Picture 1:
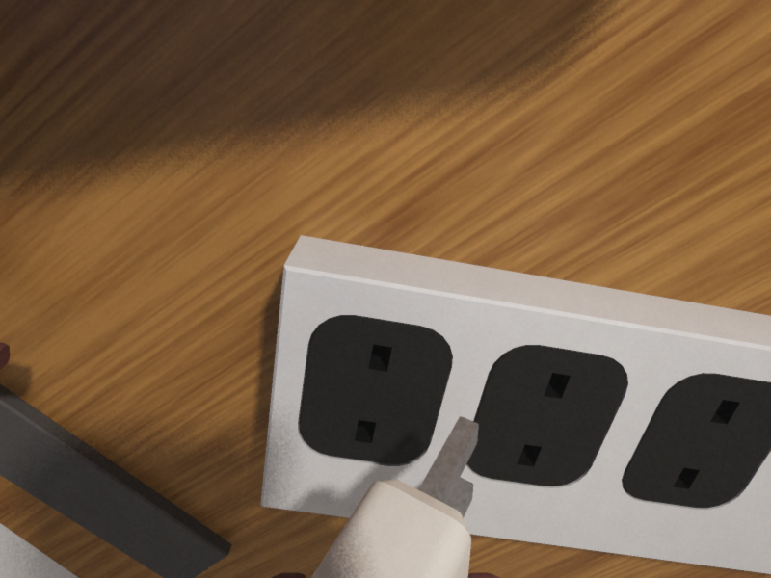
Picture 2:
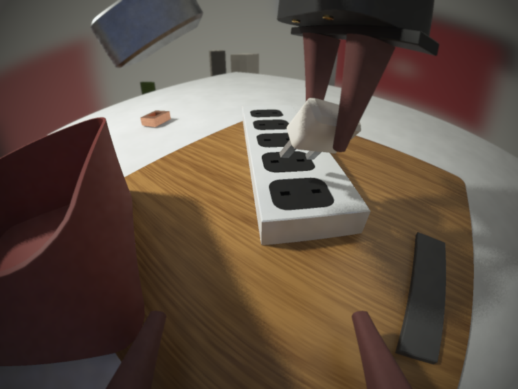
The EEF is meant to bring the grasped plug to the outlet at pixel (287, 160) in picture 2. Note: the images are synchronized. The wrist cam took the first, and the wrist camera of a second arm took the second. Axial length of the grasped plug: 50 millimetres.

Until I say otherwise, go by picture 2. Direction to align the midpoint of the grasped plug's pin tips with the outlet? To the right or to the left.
Left

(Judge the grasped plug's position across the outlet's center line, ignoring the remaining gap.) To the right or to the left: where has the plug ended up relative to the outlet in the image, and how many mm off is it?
To the right, 6.6 mm

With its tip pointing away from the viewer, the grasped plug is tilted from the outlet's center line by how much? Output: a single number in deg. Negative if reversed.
23

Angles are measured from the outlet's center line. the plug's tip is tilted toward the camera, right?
no

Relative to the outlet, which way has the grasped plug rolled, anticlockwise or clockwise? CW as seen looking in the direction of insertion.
Anticlockwise

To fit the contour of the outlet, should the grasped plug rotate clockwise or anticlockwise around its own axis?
Clockwise

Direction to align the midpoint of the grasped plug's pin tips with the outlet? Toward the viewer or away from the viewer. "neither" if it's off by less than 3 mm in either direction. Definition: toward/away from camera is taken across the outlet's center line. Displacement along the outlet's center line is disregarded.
Away

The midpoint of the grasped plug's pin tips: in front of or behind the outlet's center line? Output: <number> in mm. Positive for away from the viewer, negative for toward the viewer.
-20.3

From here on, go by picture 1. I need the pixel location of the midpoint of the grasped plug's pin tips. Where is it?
(467, 459)

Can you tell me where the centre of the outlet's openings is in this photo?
(542, 422)

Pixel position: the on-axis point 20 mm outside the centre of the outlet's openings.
(570, 485)

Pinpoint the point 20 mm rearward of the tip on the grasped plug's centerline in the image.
(424, 542)

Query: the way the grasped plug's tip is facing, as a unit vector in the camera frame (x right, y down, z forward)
[0.51, -0.56, 0.65]

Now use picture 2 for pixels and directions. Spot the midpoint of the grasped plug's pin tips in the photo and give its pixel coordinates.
(296, 156)

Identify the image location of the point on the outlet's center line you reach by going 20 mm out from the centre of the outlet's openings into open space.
(289, 138)

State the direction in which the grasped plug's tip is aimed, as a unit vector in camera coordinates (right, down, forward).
[-0.37, 0.40, 0.84]

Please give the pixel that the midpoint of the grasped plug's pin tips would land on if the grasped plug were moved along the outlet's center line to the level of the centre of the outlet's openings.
(295, 174)

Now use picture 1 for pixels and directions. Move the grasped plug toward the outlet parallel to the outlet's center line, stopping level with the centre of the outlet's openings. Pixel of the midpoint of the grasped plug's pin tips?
(457, 412)
